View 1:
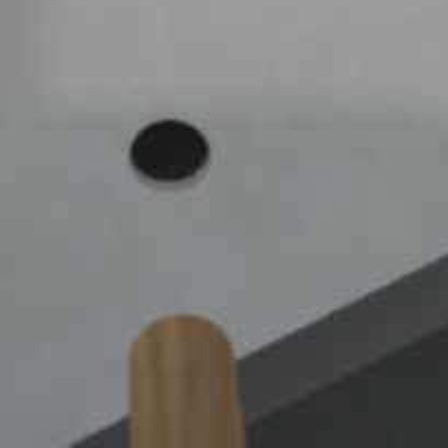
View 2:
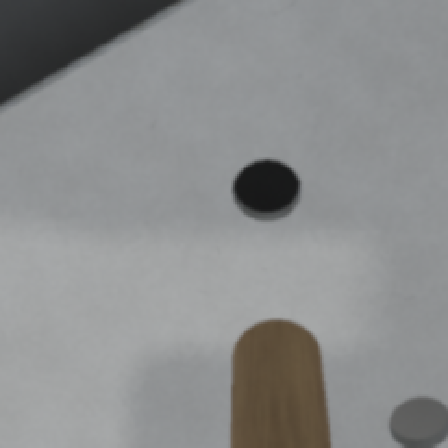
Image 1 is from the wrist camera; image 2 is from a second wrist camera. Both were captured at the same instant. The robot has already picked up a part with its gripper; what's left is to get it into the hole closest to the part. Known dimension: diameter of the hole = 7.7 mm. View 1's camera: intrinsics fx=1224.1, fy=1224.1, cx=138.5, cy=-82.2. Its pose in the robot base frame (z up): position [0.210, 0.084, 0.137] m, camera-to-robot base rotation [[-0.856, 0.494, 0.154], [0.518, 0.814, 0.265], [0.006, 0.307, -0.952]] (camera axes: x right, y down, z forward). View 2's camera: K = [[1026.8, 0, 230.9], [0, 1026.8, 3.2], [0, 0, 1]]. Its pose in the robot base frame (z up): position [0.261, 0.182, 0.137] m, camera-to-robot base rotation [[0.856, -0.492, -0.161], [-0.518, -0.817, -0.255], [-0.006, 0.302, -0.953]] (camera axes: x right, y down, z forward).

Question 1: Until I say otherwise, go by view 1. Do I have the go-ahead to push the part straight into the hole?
Yes. It's lined up and straight, so guide it straight in.

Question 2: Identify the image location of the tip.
(181, 359)

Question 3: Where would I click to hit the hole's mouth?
(169, 156)

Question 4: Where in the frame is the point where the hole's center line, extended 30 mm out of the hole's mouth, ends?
(182, 366)

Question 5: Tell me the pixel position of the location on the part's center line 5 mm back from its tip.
(185, 408)

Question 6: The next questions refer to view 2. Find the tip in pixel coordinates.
(277, 357)

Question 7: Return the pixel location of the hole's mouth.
(267, 190)

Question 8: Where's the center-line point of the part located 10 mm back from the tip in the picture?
(280, 442)

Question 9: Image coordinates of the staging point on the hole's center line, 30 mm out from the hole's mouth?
(276, 362)

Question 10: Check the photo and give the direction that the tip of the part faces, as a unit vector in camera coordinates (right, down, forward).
[0.02, -0.30, 0.95]

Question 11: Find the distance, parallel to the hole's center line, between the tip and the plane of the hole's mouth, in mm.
29.3 mm

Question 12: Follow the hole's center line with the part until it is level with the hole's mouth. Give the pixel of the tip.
(267, 191)

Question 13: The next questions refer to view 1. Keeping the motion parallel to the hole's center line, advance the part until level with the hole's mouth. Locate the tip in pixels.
(169, 155)
